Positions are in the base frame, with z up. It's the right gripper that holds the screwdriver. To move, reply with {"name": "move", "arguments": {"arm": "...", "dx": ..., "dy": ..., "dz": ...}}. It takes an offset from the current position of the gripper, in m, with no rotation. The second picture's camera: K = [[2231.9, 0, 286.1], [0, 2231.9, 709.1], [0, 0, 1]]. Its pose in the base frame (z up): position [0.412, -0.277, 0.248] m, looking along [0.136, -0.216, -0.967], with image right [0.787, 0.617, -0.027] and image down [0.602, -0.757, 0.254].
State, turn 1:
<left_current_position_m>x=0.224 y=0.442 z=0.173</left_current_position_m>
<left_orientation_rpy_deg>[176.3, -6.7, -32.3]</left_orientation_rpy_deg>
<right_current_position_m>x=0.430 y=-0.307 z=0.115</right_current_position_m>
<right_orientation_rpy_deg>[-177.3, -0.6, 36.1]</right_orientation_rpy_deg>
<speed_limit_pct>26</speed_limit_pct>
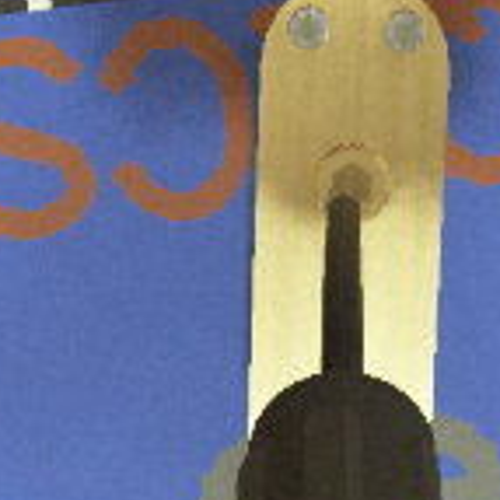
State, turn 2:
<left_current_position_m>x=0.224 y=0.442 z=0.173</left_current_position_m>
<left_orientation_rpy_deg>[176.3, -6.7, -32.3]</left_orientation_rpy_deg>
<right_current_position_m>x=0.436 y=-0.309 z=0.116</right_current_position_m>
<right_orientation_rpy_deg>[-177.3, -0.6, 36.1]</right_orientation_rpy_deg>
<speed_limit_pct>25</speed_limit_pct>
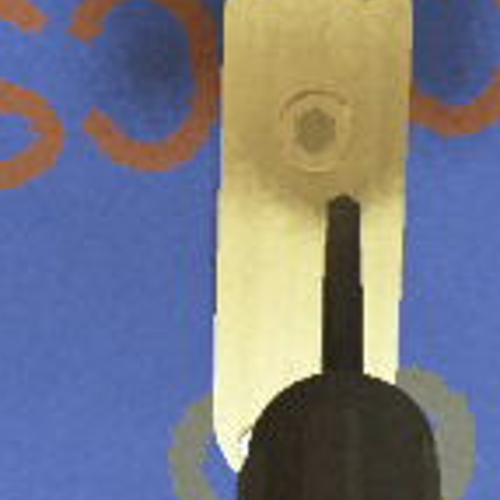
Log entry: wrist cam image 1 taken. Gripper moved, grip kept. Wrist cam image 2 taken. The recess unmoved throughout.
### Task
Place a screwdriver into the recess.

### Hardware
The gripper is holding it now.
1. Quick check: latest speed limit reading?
25%
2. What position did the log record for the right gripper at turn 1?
x=0.430 y=-0.307 z=0.115
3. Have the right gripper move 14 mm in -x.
{"name": "move", "arguments": {"arm": "right", "dx": -0.014, "dy": 0.000, "dz": 0.000}}
